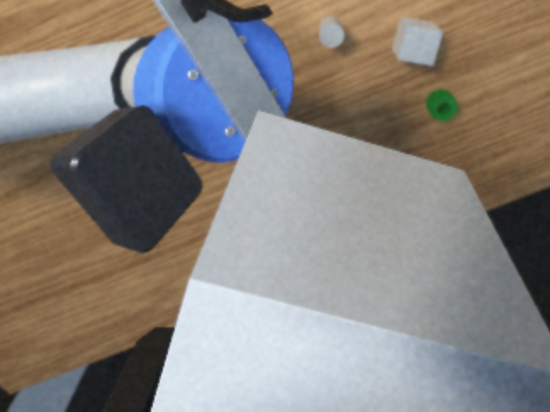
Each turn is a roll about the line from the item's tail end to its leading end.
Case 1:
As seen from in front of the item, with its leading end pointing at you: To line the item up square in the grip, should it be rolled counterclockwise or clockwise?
Clockwise
